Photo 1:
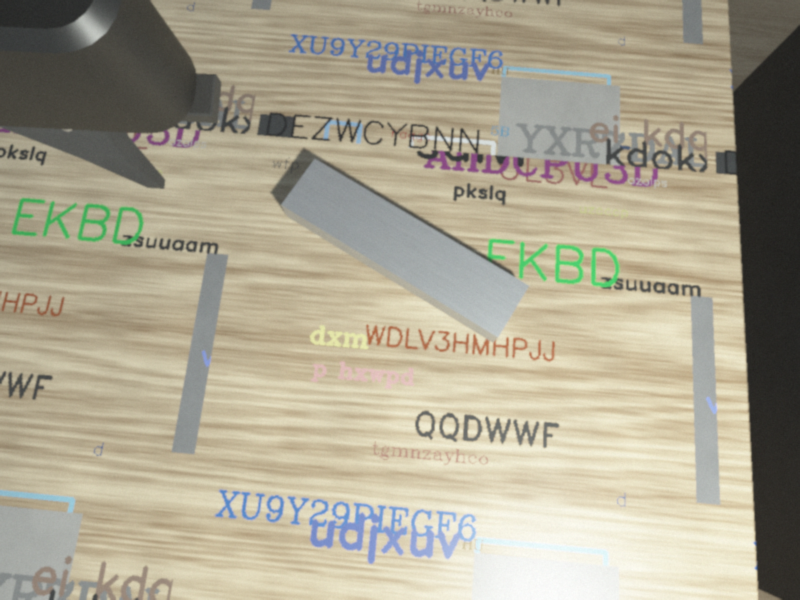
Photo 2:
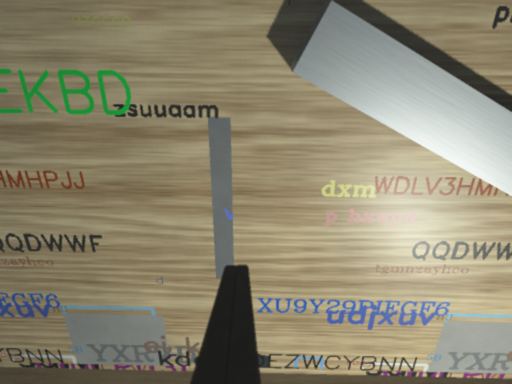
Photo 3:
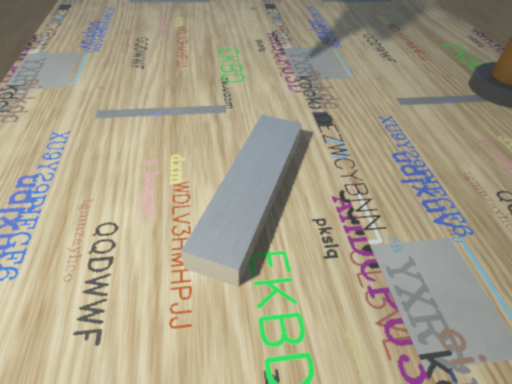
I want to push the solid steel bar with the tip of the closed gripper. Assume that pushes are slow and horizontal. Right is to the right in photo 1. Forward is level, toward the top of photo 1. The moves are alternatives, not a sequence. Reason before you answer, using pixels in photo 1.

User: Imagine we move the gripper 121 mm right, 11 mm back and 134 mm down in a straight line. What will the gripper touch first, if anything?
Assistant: Path of the gripper's tip: (157, 184) to (407, 279)
Height above the table: 152 mm to 18 mm
After 174 mm, a finger hits the solid steel bar at (403, 279).
Answer: The solid steel bar

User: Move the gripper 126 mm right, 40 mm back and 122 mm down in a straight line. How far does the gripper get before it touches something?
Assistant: Path of the gripper's tip: (157, 184) to (414, 315)
Height above the table: 152 mm to 30 mm
Nothing is in the way.
Answer: All the way
